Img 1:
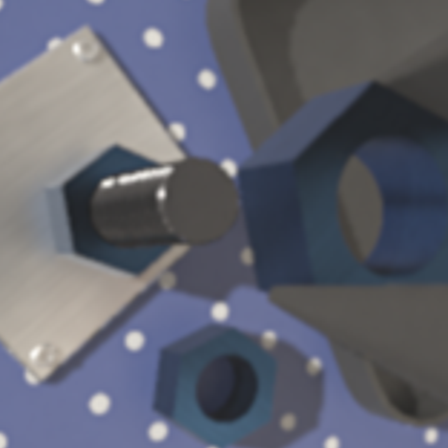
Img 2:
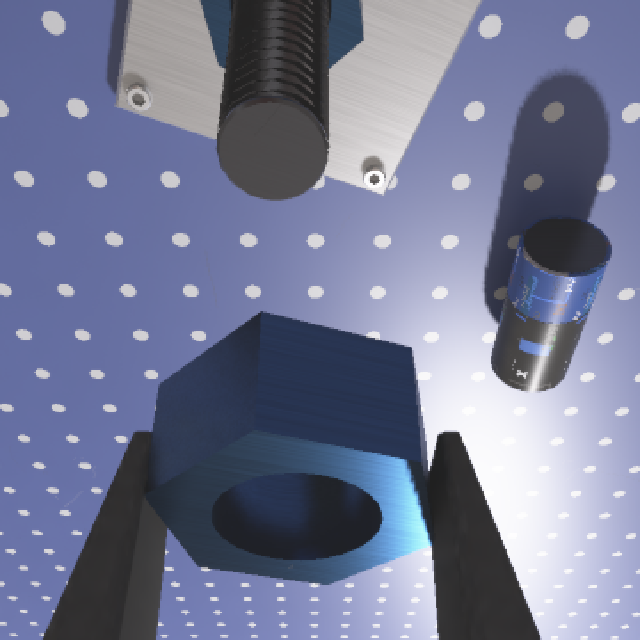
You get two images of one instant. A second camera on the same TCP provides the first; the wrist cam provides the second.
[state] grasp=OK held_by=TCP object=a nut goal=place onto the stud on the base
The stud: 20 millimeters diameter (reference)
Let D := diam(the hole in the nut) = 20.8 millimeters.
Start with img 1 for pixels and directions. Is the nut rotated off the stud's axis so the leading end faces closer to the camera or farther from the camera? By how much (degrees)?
0 degrees
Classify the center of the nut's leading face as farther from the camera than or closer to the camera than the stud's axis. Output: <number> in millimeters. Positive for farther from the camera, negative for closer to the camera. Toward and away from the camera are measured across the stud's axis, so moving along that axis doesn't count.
-3
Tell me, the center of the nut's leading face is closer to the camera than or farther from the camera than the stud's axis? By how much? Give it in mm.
Closer, 3 mm
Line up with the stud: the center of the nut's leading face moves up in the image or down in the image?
Up
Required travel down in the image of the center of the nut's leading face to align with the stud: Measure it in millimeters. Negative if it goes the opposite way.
-5
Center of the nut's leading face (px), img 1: [331, 211]
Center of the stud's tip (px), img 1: [201, 200]
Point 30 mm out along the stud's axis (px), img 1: [267, 191]
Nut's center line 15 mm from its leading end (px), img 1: [387, 207]
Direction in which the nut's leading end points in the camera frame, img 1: [-0.59, 0.01, 0.81]
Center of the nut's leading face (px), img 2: [299, 410]
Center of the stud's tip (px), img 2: [272, 154]
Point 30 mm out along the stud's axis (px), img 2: [265, 276]
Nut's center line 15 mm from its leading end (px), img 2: [297, 506]
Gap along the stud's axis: 56 mm
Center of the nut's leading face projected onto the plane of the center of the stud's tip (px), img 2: [304, 151]
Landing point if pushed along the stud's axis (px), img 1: [192, 222]
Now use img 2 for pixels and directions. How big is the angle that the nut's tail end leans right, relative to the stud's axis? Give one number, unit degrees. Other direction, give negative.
0
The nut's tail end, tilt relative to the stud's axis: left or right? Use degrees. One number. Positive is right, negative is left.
0
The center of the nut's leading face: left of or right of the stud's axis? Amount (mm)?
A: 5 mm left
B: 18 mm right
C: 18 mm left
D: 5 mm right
D
